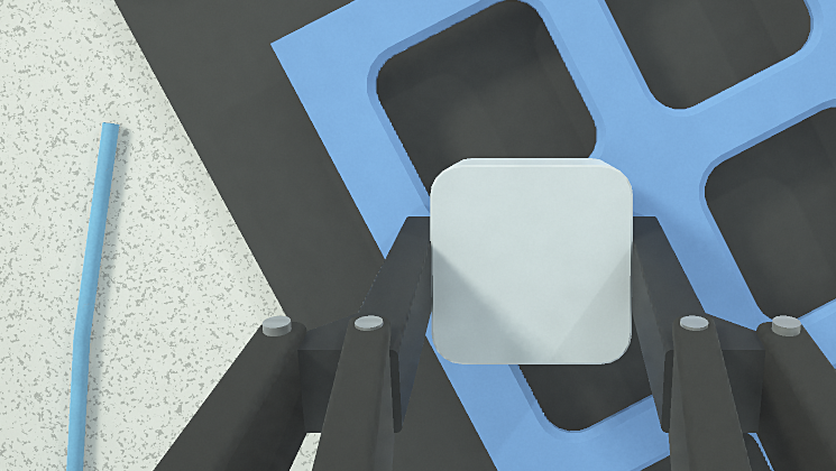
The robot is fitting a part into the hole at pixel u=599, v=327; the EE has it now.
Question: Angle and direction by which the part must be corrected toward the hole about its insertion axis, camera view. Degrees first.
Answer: 27° counterclockwise
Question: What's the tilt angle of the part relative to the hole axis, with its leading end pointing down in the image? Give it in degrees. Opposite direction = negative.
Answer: -2
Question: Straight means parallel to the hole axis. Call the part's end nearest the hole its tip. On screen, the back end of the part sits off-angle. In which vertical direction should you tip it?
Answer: Up
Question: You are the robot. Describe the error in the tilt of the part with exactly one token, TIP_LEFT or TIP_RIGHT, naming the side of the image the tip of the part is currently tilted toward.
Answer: TIP_RIGHT
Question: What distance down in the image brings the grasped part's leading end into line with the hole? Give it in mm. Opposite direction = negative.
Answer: 23.5
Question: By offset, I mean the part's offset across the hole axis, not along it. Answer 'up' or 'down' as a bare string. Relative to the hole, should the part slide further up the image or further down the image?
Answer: down
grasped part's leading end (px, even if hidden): [531, 243]
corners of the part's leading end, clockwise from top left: [447, 159], [615, 159], [614, 325], [448, 325]
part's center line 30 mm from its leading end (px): [531, 262]
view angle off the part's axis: 8 degrees
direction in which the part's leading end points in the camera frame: [0.00, -0.09, 1.00]
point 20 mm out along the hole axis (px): [609, 343]
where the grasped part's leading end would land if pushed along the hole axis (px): [529, 239]
